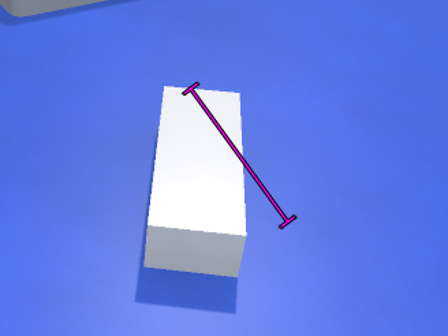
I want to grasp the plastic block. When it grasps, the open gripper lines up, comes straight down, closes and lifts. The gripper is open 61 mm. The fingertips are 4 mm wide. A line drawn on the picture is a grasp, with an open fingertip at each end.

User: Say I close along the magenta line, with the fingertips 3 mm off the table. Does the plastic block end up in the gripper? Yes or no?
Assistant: No
